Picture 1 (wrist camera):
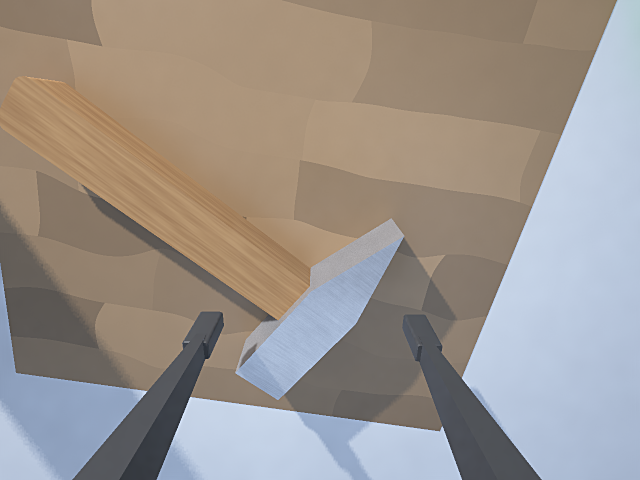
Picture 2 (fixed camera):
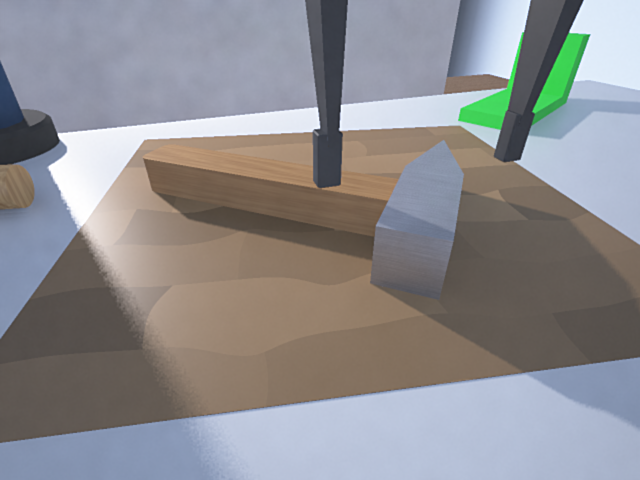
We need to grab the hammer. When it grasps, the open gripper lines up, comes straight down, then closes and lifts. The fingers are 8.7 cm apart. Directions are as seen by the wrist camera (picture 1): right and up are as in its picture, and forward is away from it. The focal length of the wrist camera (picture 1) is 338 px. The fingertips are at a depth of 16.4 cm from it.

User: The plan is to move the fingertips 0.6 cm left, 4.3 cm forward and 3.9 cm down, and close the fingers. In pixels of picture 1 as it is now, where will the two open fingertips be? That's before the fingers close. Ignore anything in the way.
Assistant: (234, 366) and (376, 368)

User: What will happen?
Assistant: A finger catches its edge, and pushes it aside.

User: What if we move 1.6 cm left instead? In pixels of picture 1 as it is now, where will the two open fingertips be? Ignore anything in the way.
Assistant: (190, 319) and (370, 321)

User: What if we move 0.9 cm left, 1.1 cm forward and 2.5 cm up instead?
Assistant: (212, 266) and (379, 269)

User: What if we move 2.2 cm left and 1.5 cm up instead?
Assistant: (178, 287) and (357, 290)

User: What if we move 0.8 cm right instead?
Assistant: (240, 319) and (419, 321)
